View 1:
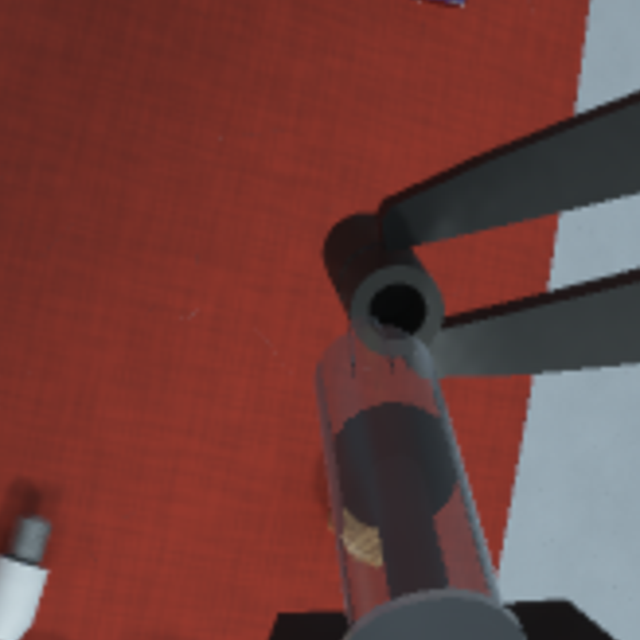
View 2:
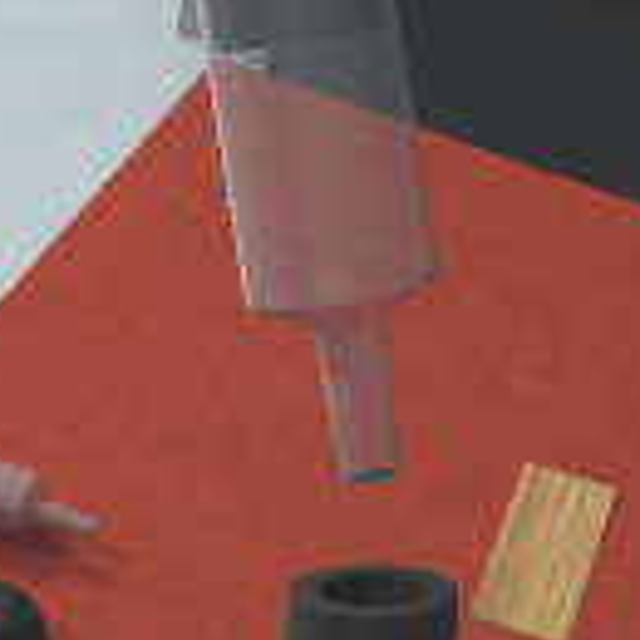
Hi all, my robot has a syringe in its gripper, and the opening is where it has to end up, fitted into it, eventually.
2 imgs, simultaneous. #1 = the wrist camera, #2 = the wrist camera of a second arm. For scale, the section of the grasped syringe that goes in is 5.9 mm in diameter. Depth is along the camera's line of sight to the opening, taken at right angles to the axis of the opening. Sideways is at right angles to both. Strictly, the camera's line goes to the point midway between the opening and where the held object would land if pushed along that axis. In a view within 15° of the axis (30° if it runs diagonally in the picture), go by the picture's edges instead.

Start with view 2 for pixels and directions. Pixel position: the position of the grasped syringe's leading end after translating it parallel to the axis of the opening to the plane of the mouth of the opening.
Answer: (369, 567)

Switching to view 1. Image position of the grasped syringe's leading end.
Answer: (364, 330)

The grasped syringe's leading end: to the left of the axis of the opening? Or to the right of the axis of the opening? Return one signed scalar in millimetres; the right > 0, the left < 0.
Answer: -5.4

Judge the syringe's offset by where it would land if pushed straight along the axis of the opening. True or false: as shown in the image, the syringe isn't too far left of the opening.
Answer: False

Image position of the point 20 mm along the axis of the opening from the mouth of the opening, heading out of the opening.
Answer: (418, 348)

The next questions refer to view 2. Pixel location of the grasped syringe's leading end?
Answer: (371, 476)

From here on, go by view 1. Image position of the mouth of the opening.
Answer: (397, 311)

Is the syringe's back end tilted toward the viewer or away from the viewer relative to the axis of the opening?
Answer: Away

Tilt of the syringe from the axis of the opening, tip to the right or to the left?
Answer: Right

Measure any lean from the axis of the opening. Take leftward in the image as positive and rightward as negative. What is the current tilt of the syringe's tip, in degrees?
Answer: -6°

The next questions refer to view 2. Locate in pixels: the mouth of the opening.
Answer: (372, 589)

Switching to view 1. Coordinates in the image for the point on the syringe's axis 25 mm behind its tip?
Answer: (381, 410)

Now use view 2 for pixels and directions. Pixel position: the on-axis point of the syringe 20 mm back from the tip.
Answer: (335, 241)

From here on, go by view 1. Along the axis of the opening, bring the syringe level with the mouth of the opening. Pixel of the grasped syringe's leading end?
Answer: (357, 316)

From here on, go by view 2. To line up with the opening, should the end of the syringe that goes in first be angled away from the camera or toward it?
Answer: away
